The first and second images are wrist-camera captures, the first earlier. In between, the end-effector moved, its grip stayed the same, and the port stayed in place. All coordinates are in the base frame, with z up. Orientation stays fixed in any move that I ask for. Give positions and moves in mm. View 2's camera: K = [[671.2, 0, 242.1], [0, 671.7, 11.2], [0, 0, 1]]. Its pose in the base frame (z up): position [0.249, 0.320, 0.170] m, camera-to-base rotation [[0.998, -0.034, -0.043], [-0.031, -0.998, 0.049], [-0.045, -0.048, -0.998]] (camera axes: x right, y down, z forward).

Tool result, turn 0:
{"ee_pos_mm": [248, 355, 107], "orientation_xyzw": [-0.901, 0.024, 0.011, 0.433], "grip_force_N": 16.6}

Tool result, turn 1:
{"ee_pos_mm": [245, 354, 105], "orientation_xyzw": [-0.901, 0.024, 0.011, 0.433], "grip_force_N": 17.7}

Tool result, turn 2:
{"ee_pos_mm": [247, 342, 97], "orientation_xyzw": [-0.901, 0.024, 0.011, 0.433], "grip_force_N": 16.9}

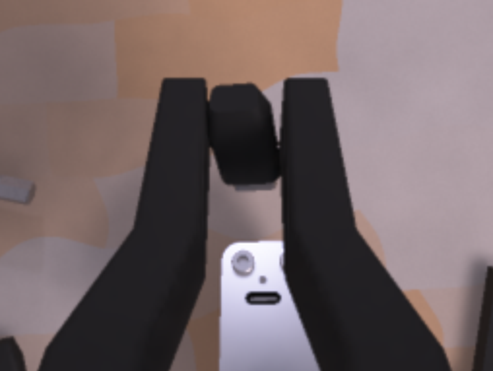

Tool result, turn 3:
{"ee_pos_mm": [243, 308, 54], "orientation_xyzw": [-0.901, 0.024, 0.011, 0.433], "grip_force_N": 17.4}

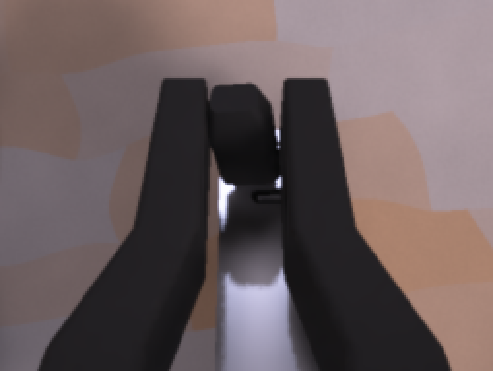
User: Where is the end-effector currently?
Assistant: [243, 308, 54]

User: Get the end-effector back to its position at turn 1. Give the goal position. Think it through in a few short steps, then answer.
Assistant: Now at [243, 308, 54]
Move by [2, 46, 51]
x: 243 + 2 = 245
y: 308 + 46 = 354
z: 54 + 51 = 105
Final answer: [245, 354, 105]
